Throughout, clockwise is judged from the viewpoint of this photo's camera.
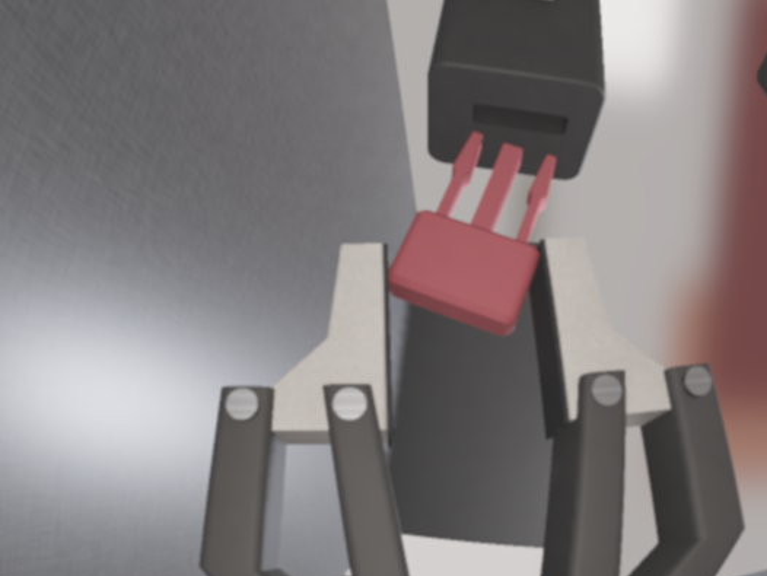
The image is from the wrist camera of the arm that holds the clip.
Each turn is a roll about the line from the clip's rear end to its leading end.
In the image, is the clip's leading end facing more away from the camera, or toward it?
away
